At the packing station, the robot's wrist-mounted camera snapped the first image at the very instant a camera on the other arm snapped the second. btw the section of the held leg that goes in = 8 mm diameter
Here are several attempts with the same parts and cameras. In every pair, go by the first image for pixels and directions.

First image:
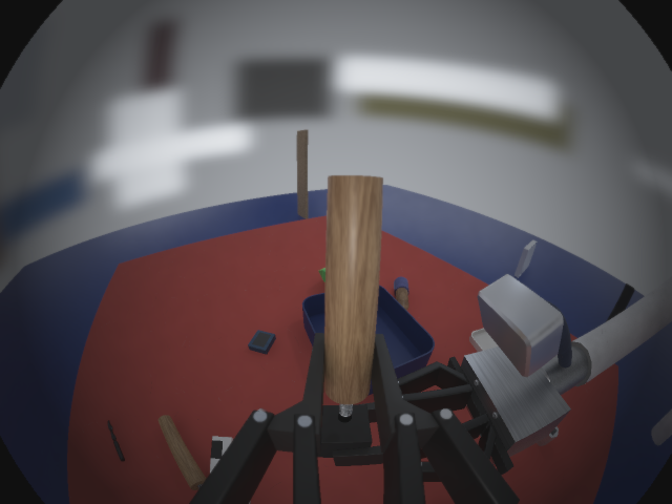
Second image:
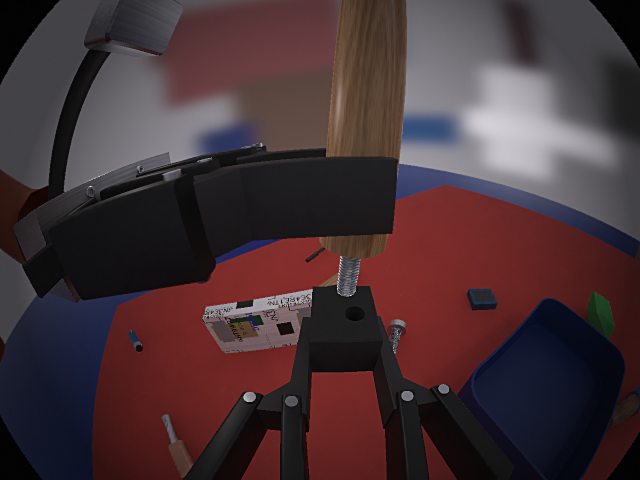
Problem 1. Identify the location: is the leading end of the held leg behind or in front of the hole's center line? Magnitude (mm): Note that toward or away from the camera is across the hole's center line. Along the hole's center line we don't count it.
4.9 mm in front
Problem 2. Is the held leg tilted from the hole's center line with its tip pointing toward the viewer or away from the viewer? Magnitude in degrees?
3° toward
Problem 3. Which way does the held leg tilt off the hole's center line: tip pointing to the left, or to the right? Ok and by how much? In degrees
1° right
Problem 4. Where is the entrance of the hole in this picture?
x=344, y=416
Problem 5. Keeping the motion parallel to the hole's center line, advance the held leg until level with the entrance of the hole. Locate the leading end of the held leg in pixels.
x=344, y=422
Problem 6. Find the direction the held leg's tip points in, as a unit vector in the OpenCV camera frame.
[-0.02, 0.95, 0.30]

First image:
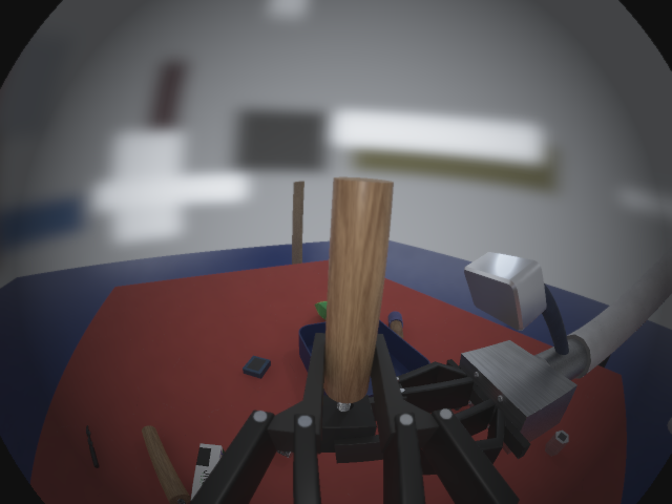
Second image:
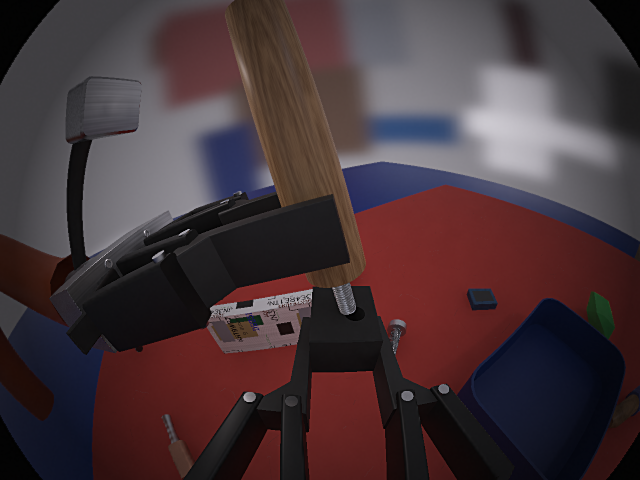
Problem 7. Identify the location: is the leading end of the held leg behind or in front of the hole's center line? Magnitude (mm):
3.3 mm in front
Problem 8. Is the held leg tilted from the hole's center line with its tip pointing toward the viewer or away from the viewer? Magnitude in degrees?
16° away
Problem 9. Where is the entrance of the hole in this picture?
x=346, y=405
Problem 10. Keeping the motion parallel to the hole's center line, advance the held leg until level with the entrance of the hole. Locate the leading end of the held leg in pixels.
x=343, y=408
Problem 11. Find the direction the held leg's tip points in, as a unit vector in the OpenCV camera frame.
[-0.05, 0.92, 0.40]

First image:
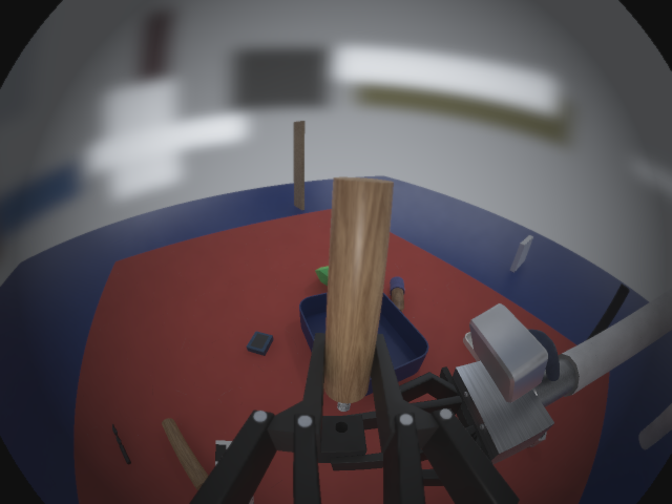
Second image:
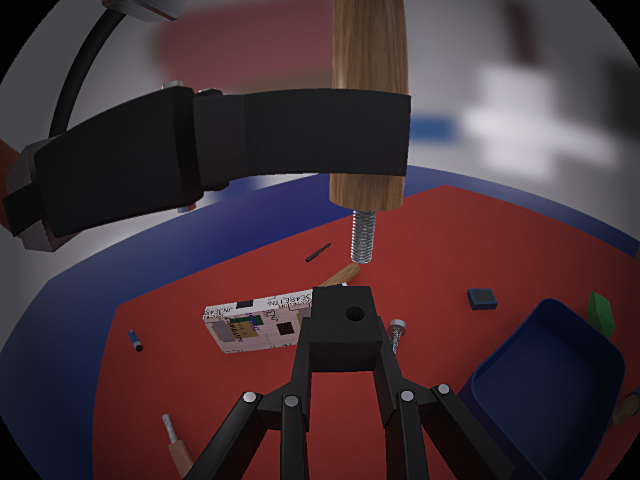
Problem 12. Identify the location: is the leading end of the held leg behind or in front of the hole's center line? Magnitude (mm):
0.0 mm
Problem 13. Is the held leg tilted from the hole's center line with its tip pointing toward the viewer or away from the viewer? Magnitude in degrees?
0°
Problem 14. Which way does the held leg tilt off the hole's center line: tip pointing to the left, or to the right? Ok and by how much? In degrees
0°
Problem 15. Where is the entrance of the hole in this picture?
x=341, y=427
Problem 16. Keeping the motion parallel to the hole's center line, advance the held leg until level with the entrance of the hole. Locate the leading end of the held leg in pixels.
x=341, y=427
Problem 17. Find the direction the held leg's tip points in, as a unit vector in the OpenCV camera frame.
[-0.05, 0.92, 0.40]

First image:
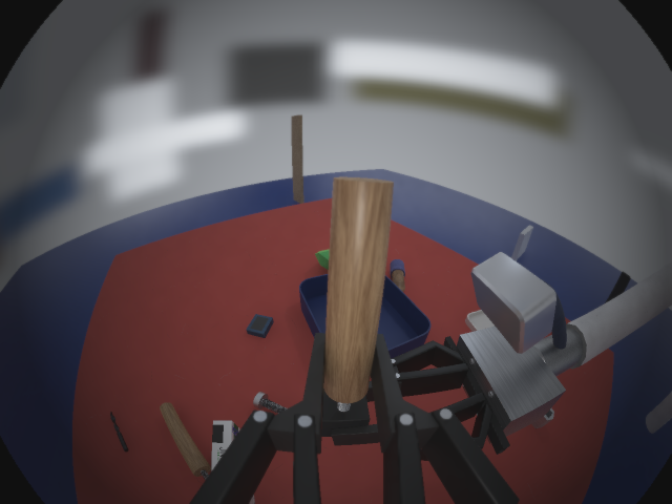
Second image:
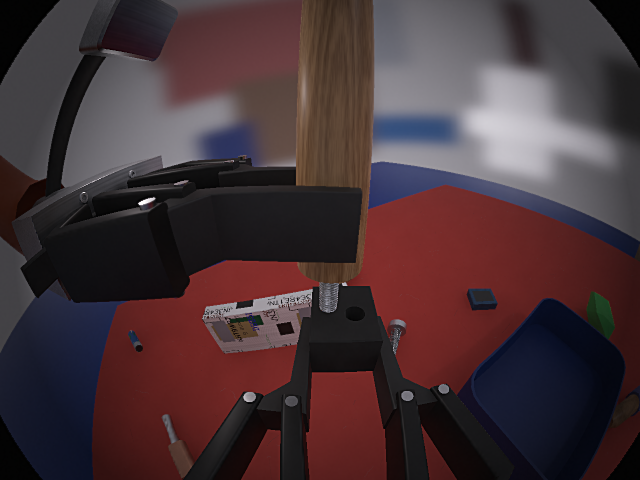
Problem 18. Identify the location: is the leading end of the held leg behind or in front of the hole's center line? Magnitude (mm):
12.1 mm in front
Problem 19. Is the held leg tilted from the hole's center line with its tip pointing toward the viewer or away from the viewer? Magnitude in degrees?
1° toward
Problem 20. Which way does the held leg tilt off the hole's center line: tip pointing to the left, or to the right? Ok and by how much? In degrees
1° left
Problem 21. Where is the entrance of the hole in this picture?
x=342, y=395
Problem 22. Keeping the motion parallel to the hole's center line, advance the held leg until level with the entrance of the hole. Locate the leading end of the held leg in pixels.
x=343, y=410
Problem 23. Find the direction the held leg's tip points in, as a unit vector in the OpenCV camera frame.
[-0.05, 0.92, 0.40]
